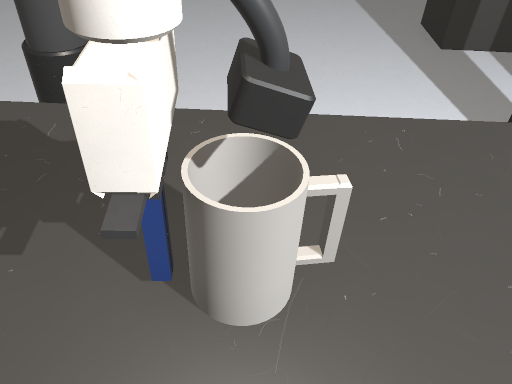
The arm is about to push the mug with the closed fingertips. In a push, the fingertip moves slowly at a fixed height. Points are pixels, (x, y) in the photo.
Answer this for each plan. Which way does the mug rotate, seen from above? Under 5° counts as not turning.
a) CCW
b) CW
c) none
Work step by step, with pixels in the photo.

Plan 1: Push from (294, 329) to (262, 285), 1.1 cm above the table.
Center of mass: (253, 237)
The line of the push goes through the center of mass.
That leaves almost no lever to turn it.
Answer: c
